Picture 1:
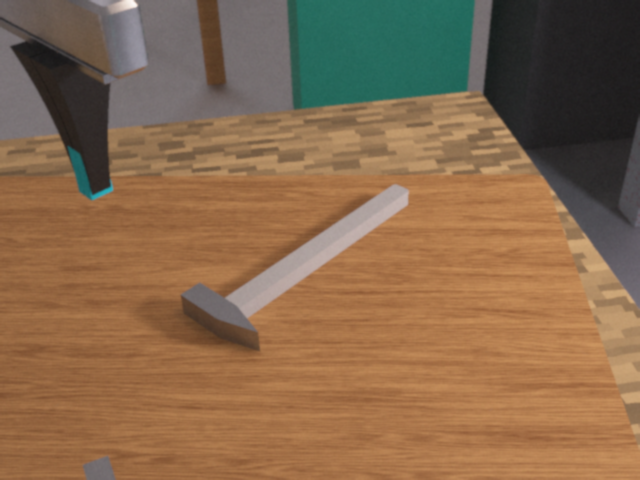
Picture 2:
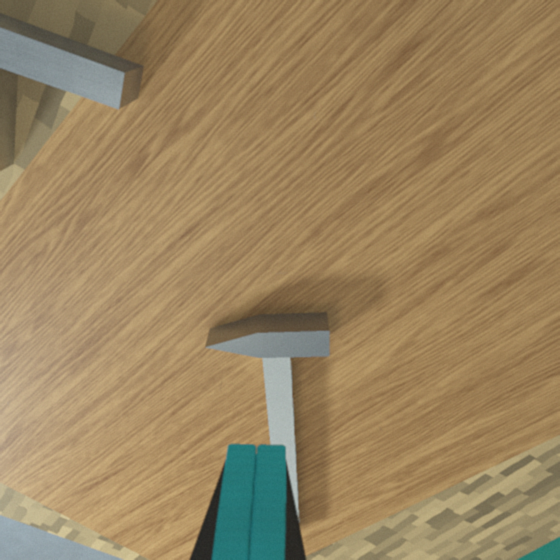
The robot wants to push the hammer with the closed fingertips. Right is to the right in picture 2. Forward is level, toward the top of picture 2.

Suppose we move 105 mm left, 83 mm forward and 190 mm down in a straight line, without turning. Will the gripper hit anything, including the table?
Yes
